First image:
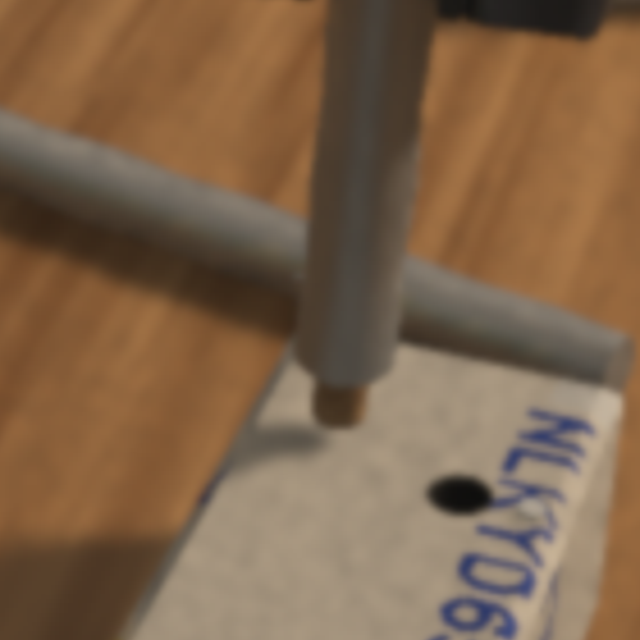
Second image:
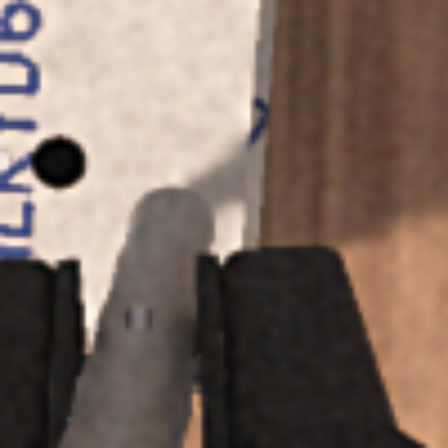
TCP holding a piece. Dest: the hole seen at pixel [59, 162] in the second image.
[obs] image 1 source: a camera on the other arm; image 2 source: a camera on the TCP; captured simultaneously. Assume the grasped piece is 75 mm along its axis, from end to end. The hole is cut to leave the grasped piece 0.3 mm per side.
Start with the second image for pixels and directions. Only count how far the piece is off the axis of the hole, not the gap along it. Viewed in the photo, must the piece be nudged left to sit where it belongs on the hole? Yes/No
Yes

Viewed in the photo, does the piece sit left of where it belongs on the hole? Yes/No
No

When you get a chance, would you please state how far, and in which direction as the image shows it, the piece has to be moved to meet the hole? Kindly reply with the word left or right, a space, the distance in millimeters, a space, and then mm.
left 10 mm

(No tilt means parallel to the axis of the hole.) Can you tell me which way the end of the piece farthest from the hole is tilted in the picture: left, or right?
Left

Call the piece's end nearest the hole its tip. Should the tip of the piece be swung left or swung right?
It should be swung left.

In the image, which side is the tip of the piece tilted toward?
Right

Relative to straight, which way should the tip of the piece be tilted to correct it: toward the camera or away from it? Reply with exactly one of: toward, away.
toward

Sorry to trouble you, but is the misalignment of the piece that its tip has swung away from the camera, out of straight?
Yes

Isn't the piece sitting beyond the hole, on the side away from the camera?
Yes

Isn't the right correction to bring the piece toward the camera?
Yes

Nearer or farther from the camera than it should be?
farther
